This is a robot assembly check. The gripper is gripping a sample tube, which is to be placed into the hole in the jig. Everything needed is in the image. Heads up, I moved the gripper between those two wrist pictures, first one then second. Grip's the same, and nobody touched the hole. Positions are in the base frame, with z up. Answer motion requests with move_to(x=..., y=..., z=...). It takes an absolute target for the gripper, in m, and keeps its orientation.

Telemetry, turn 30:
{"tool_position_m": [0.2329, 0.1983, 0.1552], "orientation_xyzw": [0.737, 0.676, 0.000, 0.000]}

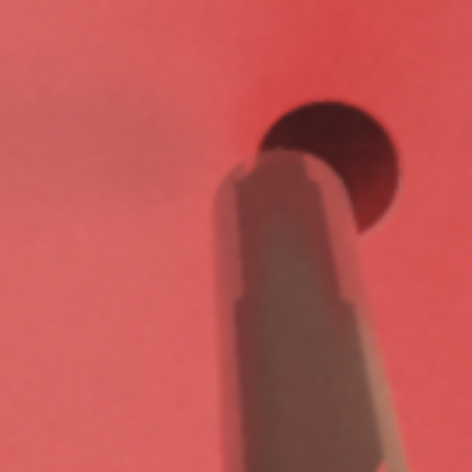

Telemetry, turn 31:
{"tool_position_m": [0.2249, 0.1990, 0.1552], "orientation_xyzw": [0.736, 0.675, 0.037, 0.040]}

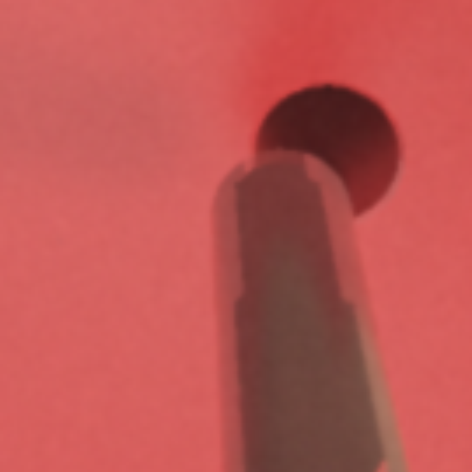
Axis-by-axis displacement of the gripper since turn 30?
[-0.0080, 0.0007, 0.0000]

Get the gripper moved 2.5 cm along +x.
move_to(x=0.2499, y=0.1990, z=0.1552)
